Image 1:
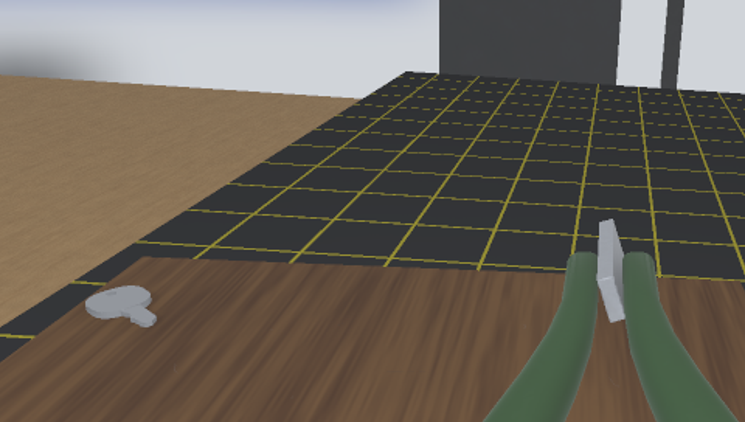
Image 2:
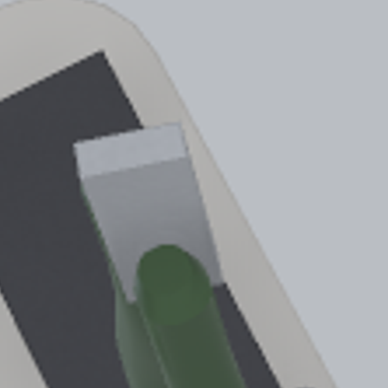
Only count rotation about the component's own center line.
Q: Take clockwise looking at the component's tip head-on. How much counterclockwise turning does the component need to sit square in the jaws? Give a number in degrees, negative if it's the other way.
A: +16

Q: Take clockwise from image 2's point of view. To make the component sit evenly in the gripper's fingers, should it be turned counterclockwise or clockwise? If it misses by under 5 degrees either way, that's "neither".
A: Counterclockwise

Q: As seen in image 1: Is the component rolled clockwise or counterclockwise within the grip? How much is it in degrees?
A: Counterclockwise, 16 degrees

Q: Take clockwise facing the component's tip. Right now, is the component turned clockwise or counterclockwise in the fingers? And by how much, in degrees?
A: Clockwise, 16 degrees
